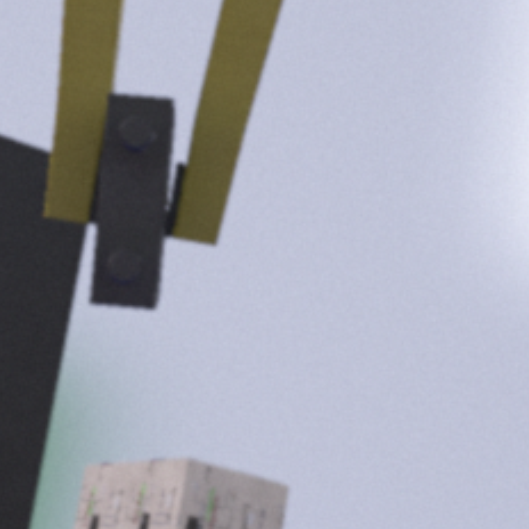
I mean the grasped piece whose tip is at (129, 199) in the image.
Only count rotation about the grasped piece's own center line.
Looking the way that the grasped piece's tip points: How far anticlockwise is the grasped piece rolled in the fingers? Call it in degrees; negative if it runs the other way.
-5
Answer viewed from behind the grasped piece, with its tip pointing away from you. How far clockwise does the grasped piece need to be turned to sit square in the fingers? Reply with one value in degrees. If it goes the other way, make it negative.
-5
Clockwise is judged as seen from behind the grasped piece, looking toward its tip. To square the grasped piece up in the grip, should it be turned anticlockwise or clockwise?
Anticlockwise
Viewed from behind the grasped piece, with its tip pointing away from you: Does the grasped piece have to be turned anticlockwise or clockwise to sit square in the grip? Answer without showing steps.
Anticlockwise
